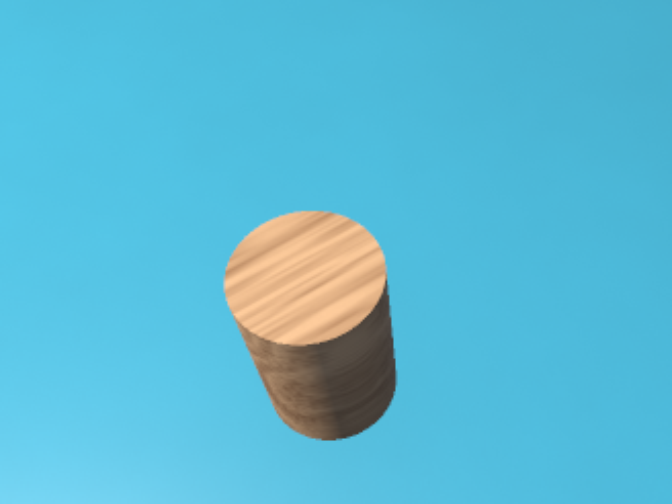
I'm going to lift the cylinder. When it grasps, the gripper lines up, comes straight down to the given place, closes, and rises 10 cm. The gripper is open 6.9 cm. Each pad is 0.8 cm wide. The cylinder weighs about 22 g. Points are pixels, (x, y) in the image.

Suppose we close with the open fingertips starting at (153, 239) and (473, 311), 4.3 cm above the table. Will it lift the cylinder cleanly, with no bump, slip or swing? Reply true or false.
true
